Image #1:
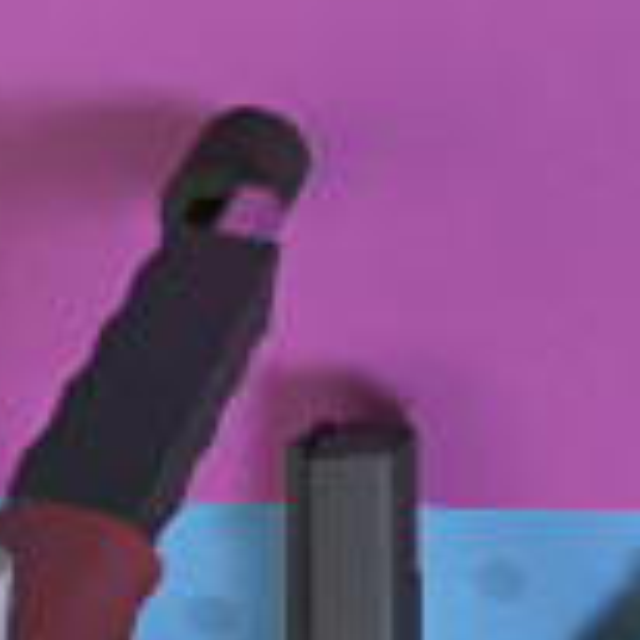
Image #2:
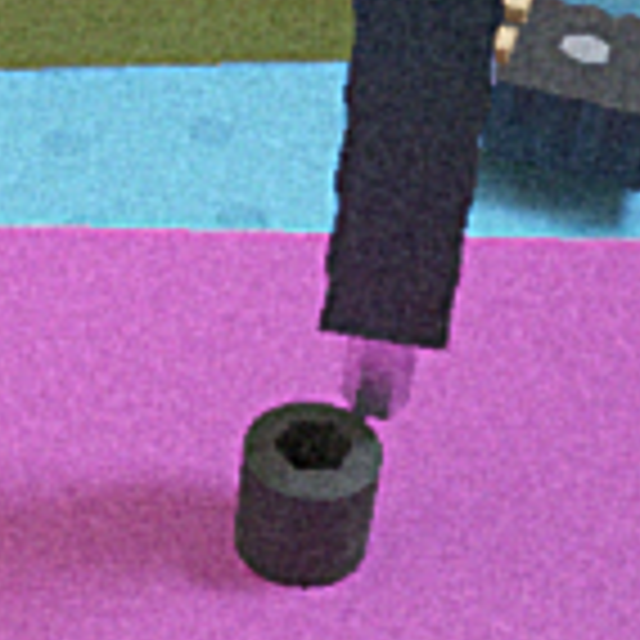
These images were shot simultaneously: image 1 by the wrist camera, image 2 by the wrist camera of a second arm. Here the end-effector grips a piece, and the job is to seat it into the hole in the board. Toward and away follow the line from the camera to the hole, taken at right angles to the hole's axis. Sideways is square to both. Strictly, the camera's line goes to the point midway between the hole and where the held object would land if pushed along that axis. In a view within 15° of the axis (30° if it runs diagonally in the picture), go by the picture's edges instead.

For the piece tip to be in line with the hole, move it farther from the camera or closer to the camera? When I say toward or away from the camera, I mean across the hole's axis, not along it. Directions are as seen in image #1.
farther
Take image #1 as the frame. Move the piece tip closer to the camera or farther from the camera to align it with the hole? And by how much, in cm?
farther, 0.5 cm
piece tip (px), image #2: (374, 399)
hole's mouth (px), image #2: (313, 445)
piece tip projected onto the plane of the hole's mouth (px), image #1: (263, 194)
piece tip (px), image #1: (255, 209)
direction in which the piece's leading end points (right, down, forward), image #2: [0.03, 0.78, 0.62]
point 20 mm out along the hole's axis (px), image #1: (133, 361)
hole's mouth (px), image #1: (216, 220)
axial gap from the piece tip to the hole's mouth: 0.2 cm
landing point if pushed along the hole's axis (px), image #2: (370, 420)
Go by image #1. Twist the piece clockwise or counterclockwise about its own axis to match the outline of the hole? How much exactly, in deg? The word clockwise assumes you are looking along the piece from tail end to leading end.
counterclockwise, 12°
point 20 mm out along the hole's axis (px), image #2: (338, 243)
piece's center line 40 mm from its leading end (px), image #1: (75, 533)
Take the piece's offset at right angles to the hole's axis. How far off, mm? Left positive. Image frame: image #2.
-4 mm
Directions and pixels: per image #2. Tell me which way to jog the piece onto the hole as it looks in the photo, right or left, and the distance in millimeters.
Left, 4 millimeters
